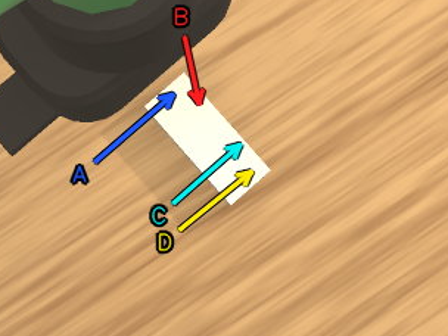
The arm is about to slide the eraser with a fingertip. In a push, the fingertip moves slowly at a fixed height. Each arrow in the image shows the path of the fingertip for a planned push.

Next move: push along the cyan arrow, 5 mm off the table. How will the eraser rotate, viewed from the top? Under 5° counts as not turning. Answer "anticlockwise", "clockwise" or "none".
anticlockwise
